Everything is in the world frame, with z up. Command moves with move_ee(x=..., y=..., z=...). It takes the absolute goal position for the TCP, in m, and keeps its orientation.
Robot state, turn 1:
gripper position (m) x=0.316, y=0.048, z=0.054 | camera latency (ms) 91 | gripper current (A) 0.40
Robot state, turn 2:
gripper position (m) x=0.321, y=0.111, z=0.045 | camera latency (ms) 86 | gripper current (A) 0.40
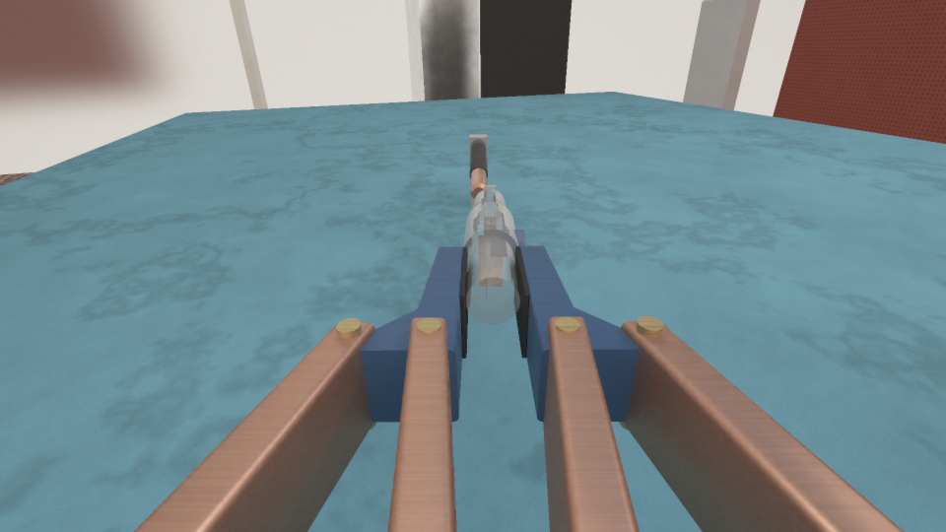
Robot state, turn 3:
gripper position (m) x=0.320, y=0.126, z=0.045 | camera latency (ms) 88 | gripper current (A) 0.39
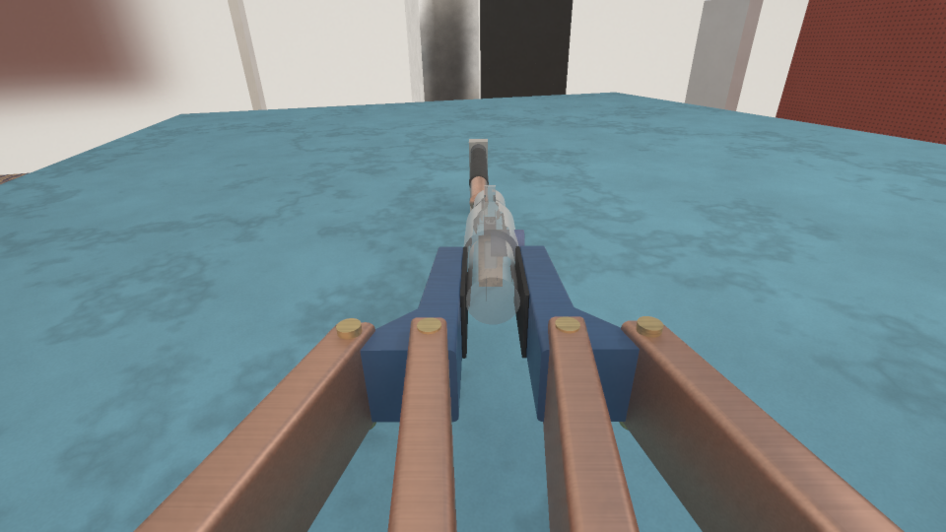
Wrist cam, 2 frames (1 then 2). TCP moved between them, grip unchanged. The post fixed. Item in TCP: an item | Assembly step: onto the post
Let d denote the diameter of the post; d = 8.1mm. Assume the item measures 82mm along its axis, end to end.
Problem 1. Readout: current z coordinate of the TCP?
0.045 m
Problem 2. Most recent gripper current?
0.39 A
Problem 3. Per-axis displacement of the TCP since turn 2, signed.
x=-0.001, y=0.015, z=0.000
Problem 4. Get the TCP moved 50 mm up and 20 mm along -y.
move_ee(x=0.320, y=0.106, z=0.095)
